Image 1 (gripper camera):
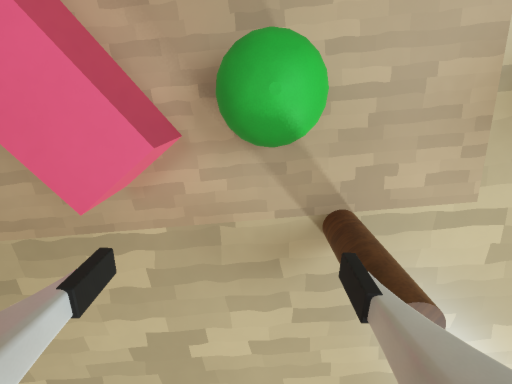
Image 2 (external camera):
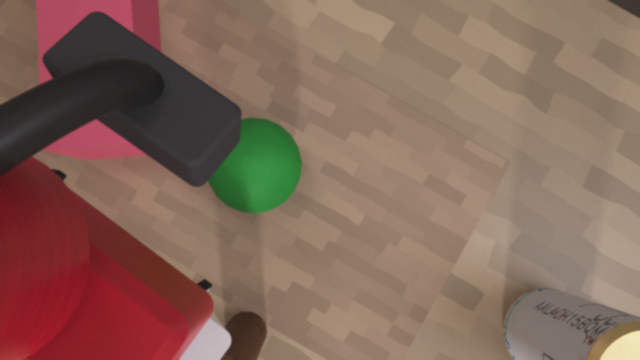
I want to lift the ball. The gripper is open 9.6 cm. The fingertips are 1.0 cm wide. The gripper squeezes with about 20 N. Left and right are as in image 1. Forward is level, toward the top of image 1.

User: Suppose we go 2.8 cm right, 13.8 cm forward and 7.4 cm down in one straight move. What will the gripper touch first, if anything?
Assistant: Nothing
